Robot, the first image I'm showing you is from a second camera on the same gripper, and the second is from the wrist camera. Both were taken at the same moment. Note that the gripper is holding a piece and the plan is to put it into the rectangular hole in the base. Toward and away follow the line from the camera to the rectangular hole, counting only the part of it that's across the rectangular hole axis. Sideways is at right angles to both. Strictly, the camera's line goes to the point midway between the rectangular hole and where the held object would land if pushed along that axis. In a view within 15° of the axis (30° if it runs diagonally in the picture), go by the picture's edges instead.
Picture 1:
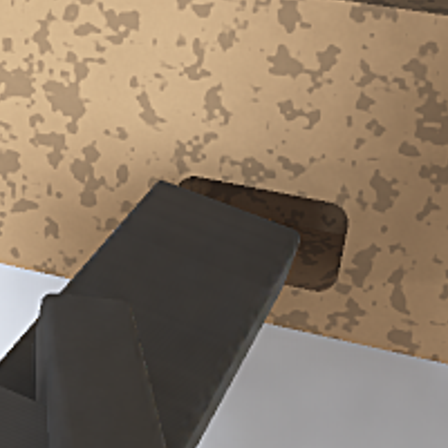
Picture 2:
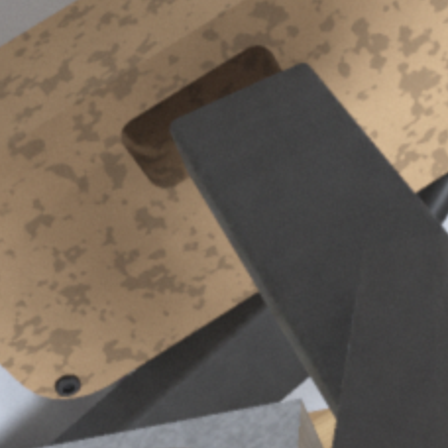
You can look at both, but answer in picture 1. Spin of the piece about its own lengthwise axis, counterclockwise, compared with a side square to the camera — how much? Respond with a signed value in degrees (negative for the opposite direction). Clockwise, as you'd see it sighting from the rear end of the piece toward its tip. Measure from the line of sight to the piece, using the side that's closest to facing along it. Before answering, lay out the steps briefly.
Across its tip, its midline runs from (149, 211) to (288, 264)
Square to the camera, that would run from (156, 195) to (280, 279)
So it's rolled about 15° counterclockwise
Answer: 15

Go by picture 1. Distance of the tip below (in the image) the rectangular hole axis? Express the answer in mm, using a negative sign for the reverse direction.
-0.7

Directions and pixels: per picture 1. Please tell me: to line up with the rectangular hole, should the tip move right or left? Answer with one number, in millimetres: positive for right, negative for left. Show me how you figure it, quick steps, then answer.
Tip at (218, 237), rectangular hole at (256, 234)
Gap along the axis ≈ 4.7 mm
Pushed straight in, it lands at (225, 225)
Its miss has a component of 30.8 px left
Scale that way ≈ 6.6 px/mm
Offset = 30.8 / 6.6 = 4.7 mm
Answer: 4.7

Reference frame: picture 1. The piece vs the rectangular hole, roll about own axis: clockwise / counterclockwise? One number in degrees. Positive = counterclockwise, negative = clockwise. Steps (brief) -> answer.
Across its tip, its midline runs from (149, 211) to (288, 264)
Matched to the rectangular hole, that would run from (147, 221) to (291, 253)
So it's rolled about 10° clockwise
Answer: -10

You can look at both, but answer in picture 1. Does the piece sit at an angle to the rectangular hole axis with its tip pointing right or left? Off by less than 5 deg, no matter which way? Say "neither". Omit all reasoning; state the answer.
neither
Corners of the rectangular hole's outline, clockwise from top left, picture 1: (177, 172), (352, 206), (334, 295), (167, 259)
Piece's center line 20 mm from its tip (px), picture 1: (179, 293)
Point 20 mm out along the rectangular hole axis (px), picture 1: (223, 288)
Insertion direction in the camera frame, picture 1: [0.36, -0.46, 0.81]
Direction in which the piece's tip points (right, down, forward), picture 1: [0.38, -0.47, 0.80]
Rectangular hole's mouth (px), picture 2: (210, 118)
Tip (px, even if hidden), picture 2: (248, 119)
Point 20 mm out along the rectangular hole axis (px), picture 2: (255, 191)
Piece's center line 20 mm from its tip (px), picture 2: (299, 191)
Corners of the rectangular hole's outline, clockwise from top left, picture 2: (112, 130), (263, 37), (302, 107), (160, 195)
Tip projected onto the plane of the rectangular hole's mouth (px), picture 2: (238, 104)

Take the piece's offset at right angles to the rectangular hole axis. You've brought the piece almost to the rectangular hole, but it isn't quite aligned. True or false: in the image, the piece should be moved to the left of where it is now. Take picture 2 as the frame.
True

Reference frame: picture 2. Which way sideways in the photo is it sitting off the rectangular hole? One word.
right
